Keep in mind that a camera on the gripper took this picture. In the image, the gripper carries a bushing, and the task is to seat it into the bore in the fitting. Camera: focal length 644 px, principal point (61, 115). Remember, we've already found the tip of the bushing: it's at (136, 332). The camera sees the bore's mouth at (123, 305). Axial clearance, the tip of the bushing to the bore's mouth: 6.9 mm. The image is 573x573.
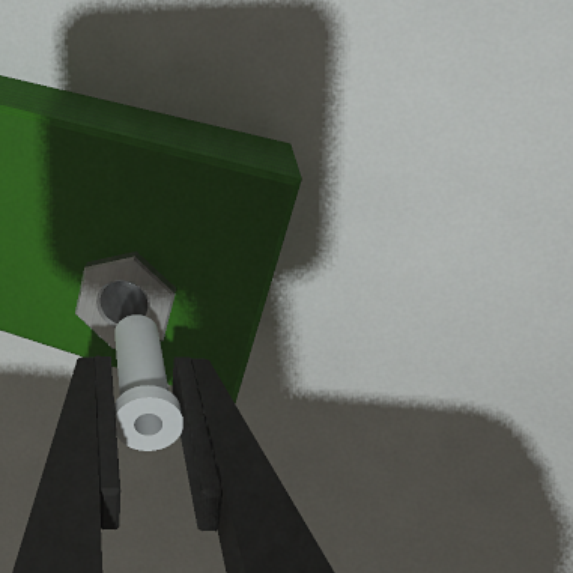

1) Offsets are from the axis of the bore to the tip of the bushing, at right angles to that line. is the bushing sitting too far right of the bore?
yes

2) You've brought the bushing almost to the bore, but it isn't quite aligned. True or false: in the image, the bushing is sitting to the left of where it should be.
False

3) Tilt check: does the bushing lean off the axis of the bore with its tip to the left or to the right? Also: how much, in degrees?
left, 15 degrees

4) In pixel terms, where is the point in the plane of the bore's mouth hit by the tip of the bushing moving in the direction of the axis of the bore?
(142, 310)

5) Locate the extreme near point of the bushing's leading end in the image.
(142, 315)

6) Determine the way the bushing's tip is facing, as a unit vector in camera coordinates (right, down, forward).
[0.02, -0.35, 0.94]

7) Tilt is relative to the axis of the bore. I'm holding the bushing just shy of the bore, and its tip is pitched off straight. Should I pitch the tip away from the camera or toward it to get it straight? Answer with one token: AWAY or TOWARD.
AWAY

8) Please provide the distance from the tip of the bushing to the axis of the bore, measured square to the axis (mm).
3.2 mm

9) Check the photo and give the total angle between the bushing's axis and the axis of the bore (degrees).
16 degrees
